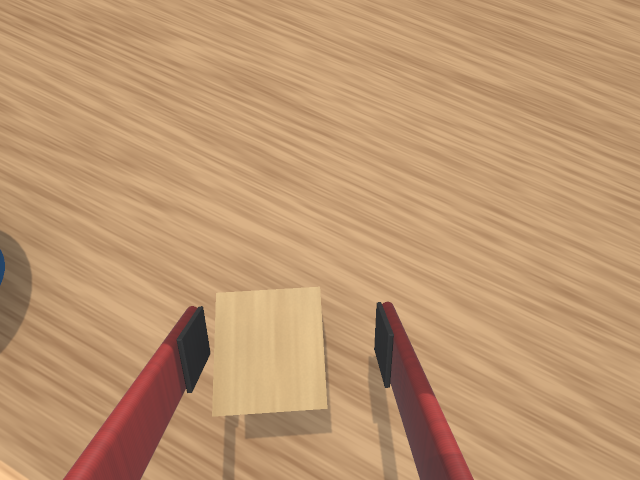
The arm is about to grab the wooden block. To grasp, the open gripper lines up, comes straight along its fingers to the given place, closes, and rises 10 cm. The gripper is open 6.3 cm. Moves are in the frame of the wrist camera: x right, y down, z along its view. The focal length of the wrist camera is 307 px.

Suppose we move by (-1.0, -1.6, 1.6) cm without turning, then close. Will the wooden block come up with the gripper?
Yes.
